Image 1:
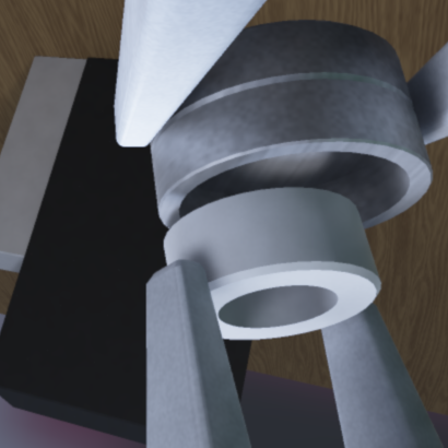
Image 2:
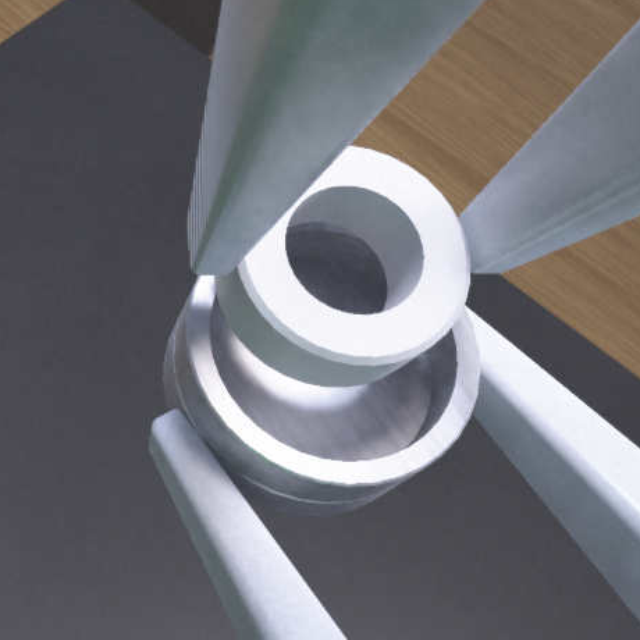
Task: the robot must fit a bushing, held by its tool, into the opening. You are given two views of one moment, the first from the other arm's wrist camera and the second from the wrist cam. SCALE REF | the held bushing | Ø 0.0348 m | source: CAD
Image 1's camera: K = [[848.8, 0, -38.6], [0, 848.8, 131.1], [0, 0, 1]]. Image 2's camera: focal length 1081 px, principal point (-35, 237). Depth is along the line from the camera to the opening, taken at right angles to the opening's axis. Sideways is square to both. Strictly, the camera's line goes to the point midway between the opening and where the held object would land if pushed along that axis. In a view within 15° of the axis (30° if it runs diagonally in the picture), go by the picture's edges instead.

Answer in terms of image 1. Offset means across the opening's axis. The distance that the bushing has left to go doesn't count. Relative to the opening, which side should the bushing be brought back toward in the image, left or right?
Right

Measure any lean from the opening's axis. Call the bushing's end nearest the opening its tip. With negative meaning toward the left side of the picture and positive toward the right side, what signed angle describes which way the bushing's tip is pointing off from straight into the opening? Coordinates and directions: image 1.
-3.0°

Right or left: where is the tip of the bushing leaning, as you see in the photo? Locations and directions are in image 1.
left

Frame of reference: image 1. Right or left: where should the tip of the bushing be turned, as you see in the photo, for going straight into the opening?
right

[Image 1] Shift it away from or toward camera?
Toward

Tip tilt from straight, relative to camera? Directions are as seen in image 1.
3.2° away from the camera.
